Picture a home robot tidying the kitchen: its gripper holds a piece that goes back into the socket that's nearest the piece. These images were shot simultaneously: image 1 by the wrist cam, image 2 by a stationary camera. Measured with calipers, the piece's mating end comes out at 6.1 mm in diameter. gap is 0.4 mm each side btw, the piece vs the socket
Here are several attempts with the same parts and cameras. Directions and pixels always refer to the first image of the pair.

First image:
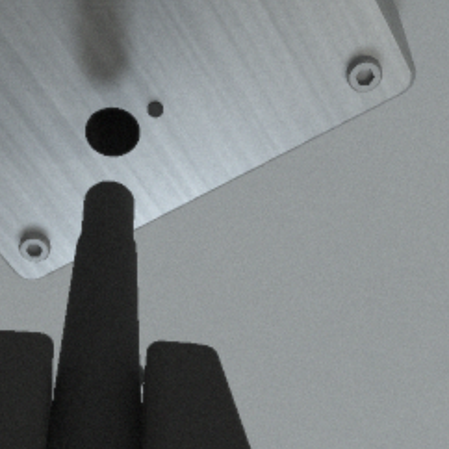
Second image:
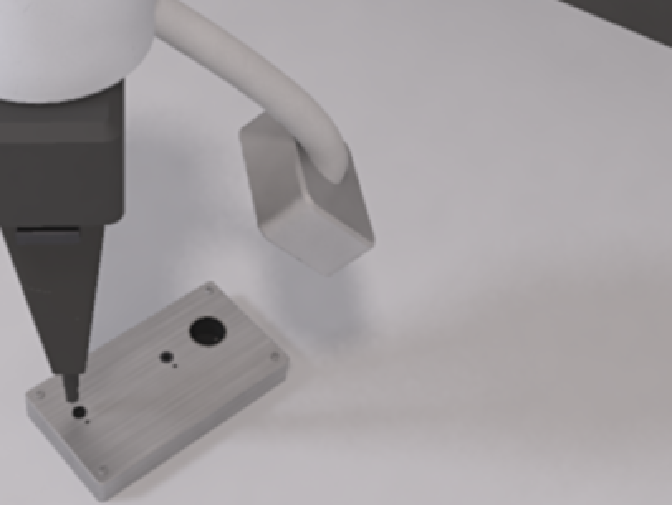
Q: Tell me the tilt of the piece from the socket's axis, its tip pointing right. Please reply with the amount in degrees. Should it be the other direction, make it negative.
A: 0
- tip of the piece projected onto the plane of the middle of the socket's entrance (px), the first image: [112, 150]
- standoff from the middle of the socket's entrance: 11.4 mm

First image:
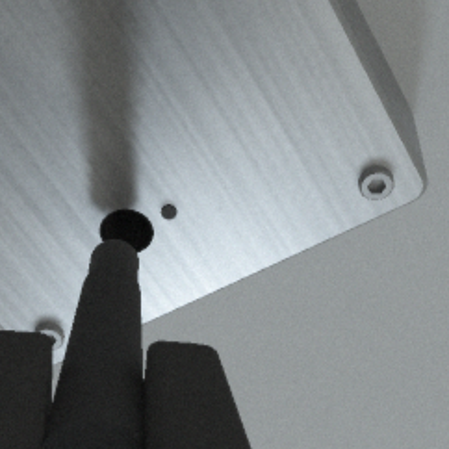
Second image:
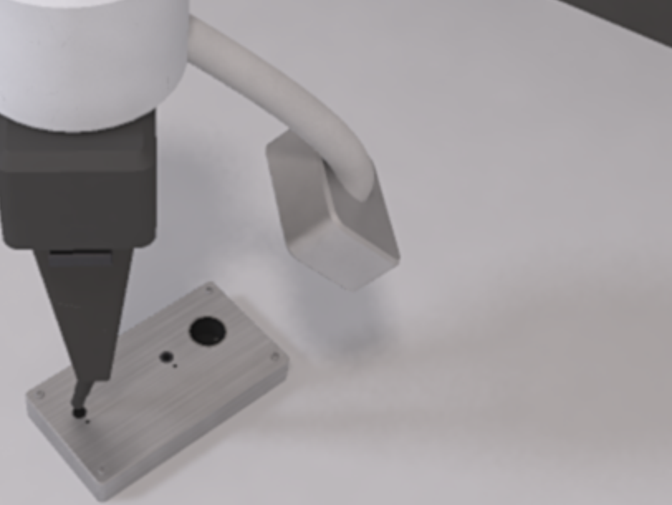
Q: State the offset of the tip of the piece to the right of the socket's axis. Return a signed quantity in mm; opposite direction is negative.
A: -1.1
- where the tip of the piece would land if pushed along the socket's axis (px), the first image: [117, 236]
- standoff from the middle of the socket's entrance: 5.3 mm

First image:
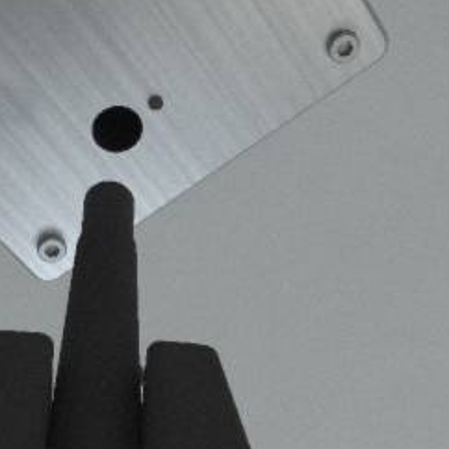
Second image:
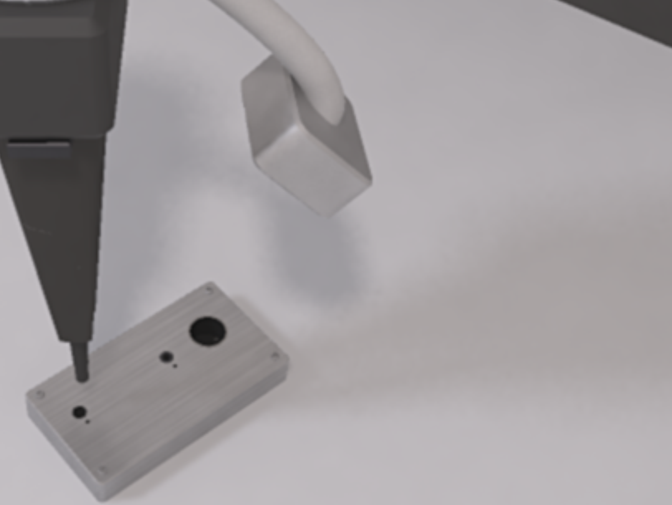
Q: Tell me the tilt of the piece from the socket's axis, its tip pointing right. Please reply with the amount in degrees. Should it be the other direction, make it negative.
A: 8
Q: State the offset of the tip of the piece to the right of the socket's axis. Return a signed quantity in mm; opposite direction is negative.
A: -2.9
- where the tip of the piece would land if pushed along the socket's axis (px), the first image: [92, 116]
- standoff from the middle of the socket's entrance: 21.1 mm
